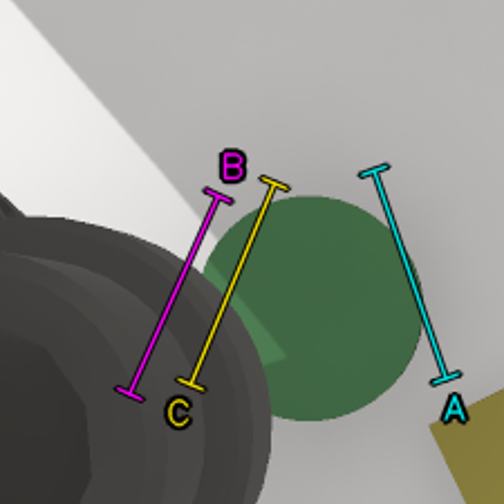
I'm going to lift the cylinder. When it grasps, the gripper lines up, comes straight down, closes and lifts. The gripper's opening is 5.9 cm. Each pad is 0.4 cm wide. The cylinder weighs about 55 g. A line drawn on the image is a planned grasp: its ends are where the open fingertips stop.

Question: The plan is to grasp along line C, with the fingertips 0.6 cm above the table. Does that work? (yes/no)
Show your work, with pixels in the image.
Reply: Open fingertips: (190, 384) and (274, 183)
Way in: clear.
The fingers overlap it by 1.7 cm from their tips.
They meet a corner or a slope.
That's too steep for friction to hold.
Answer: no
